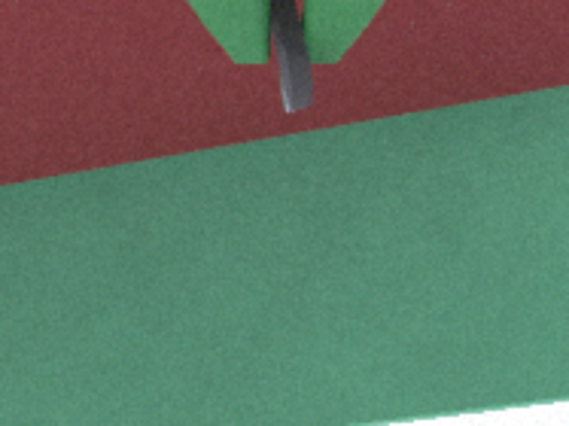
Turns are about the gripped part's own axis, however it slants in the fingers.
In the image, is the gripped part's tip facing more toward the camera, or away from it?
Away

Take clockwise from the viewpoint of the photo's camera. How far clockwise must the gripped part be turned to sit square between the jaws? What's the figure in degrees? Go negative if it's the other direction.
+12
